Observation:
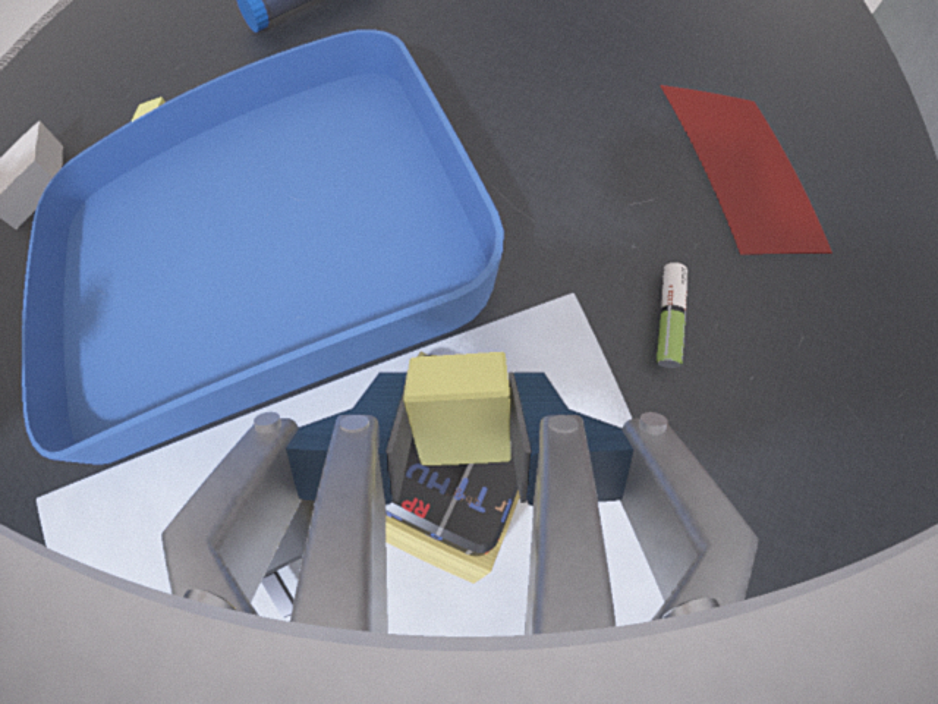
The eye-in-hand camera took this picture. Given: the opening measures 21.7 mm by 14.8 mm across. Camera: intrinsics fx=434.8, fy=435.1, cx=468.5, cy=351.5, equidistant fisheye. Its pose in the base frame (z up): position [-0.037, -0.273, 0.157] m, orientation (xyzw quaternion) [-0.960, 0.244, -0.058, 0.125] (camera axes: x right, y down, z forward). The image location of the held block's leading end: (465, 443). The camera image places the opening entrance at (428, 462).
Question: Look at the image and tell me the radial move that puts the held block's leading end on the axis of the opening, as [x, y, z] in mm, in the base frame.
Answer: [3.3, 10.9, -4.8]
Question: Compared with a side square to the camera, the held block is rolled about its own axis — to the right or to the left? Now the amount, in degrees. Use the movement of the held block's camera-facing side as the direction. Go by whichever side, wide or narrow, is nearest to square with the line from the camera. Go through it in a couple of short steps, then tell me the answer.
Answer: Across its leading end, its midline runs from (426, 444) to (505, 440)
Square to the camera, that would run from (426, 448) to (505, 437)
So it's rolled about 6° to the left
So: 6° left
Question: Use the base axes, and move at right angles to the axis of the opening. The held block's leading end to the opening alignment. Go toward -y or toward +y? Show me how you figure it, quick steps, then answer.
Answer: Move to the right ≈ -6.5 mm, along [0.61, -0.79, -0.02]
Move away from the viewer ≈ 10.4 mm, along [0.70, 0.54, -0.47]
y: -6.5 × -0.79 + 10.4 × 0.54 = 10.8 mm
So: +y
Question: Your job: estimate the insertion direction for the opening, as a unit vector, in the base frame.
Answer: [-0.38, -0.27, -0.88]
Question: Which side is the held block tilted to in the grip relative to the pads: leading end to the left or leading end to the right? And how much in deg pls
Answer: 5° right
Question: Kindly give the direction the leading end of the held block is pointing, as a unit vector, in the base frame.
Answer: [-0.16, -0.54, -0.82]
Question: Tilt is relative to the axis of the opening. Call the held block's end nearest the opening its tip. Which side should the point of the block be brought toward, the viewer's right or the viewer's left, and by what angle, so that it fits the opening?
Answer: The viewer's left, 20°
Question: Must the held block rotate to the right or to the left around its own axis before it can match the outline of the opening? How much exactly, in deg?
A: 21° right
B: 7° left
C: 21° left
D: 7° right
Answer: C
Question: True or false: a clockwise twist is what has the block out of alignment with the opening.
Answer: False
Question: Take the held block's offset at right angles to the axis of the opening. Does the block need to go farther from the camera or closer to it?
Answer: Farther from the camera, by 10.4 mm.
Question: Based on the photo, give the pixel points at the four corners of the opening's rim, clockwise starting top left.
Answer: (407, 428), (470, 459), (451, 498), (385, 465)
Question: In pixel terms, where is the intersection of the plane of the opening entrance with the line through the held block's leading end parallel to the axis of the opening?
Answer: (436, 500)
